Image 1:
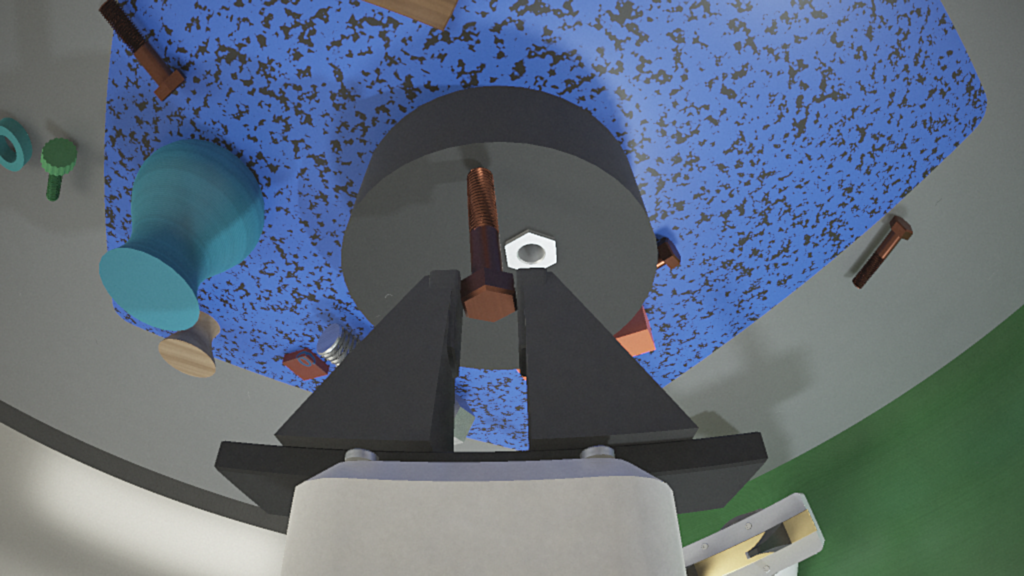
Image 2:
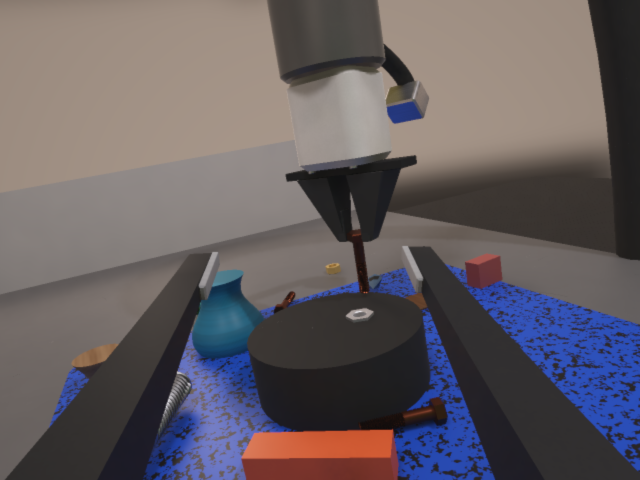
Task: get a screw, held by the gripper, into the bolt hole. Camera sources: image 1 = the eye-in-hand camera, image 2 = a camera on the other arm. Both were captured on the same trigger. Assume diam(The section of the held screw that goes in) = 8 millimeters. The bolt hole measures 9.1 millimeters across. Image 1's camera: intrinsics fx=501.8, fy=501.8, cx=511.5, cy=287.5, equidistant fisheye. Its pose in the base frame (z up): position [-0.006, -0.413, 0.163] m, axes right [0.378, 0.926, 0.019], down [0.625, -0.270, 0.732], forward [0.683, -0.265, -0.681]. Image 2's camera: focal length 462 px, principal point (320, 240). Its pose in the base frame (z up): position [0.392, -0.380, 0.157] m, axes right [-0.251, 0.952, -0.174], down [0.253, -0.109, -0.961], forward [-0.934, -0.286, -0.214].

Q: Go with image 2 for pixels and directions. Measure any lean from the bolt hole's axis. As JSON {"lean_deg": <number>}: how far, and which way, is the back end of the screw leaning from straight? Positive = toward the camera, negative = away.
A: {"lean_deg": 5.9}
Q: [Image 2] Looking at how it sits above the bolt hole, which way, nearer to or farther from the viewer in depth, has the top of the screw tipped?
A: Toward the viewer
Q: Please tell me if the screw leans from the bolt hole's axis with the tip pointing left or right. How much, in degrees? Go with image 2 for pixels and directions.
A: 1.1 deg left
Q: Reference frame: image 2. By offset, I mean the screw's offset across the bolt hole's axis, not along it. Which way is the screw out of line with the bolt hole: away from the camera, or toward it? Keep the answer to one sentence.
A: It is out of line away from the camera.
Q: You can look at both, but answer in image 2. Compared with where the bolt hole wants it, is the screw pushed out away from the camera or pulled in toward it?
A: Pushed out
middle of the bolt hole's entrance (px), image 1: (531, 254)
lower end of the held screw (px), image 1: (479, 177)
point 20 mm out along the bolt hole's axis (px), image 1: (534, 297)
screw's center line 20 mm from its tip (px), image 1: (483, 223)
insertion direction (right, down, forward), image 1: [-0.02, -0.73, 0.68]
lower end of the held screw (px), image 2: (364, 291)
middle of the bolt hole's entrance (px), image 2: (359, 313)
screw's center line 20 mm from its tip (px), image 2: (361, 266)
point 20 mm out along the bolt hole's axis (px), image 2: (354, 286)
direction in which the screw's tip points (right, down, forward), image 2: [0.16, 0.94, 0.31]
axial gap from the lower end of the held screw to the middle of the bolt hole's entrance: 2.3 mm
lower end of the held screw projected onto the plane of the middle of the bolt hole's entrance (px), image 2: (365, 294)
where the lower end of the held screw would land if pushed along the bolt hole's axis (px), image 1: (480, 172)
